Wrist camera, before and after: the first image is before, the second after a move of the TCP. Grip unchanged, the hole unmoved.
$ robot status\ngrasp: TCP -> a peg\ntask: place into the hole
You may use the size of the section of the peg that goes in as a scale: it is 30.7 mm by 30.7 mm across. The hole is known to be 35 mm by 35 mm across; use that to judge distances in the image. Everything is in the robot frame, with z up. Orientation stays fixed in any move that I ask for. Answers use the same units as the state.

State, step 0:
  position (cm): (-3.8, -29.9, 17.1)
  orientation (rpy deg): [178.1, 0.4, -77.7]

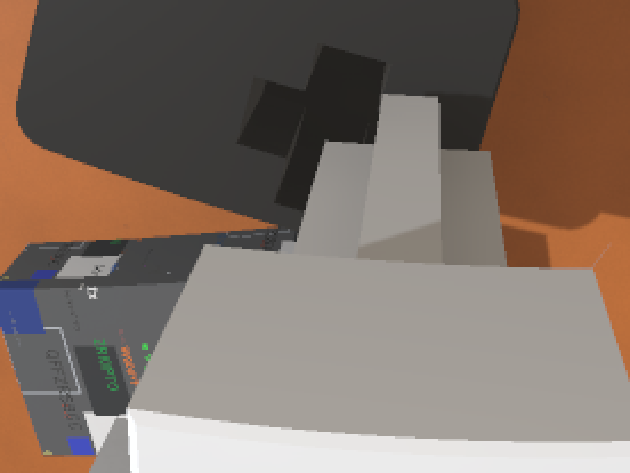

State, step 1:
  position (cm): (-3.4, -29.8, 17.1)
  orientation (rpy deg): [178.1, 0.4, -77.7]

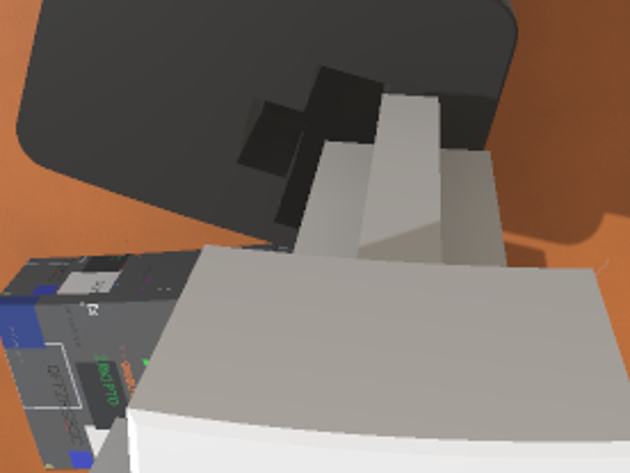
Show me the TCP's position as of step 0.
(-3.8, -29.9, 17.1)
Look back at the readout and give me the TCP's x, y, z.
(-3.4, -29.8, 17.1)
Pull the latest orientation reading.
[178.1, 0.4, -77.7]
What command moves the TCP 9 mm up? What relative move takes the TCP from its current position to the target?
(0.0, 0.0, 0.9)
